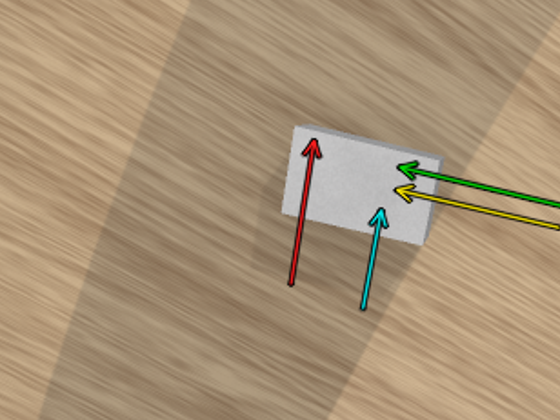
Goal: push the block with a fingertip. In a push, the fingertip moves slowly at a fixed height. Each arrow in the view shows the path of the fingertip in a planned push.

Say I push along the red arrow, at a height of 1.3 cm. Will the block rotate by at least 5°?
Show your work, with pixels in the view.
The push goes from [291, 284] to [314, 140].
In the view, it goes mostly up.
The center of mass is at [365, 184].
The push's line passes left of the center of mass.
Pushing up, left of the center of mass, turns it clockwise.
Answer: Yes
